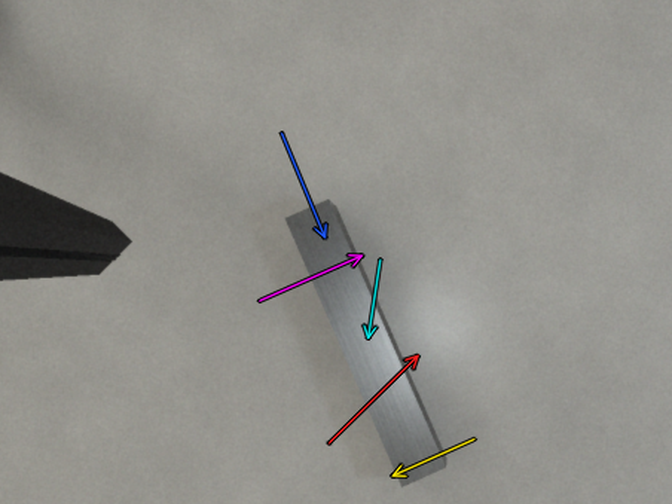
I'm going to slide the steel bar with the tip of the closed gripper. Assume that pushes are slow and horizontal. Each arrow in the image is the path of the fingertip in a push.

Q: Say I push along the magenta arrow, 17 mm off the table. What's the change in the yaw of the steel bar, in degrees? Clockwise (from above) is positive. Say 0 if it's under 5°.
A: 24
